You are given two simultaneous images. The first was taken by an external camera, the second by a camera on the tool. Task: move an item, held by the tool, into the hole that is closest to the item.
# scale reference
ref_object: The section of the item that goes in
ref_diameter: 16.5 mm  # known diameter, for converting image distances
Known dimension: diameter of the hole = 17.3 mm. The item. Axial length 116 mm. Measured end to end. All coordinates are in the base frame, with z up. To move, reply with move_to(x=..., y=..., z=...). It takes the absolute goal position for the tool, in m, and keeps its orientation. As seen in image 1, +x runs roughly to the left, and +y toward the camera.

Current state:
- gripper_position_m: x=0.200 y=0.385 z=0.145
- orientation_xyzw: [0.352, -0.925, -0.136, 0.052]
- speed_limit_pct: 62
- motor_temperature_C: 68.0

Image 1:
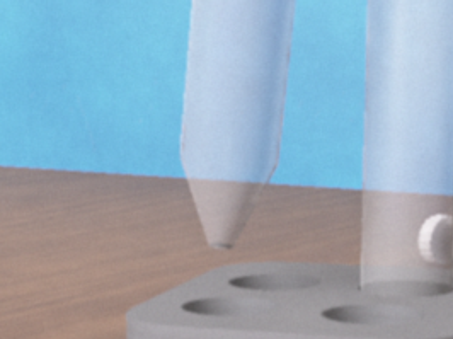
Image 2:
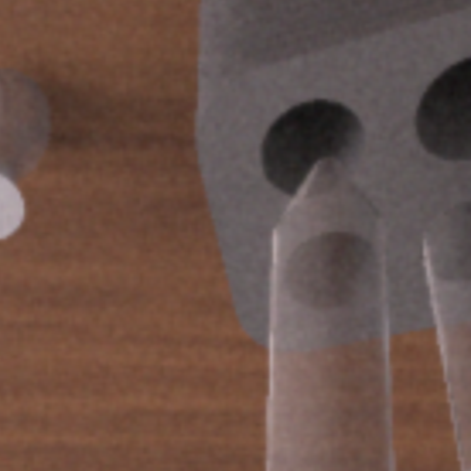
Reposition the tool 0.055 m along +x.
move_to(x=0.255, y=0.385, z=0.145)
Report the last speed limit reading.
62%
